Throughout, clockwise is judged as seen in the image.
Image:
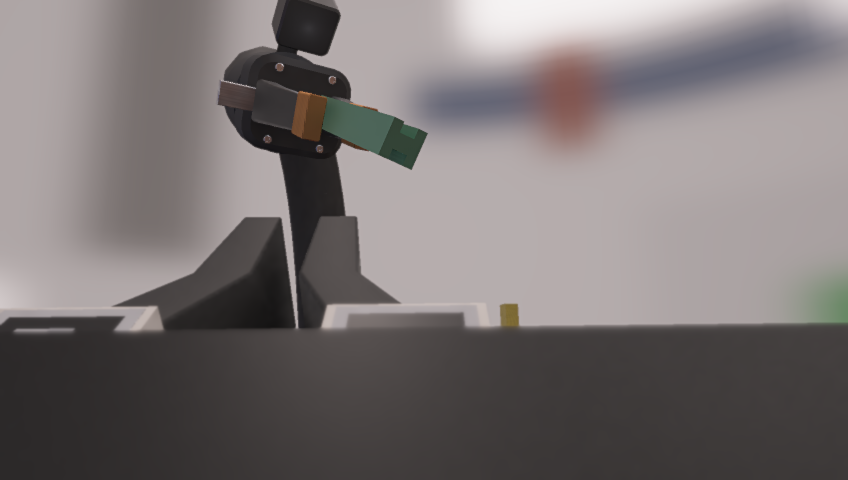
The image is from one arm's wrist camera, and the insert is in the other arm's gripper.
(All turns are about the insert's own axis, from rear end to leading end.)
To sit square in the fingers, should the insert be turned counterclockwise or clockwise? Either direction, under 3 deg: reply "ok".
Counterclockwise
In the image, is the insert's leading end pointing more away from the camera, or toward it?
Toward
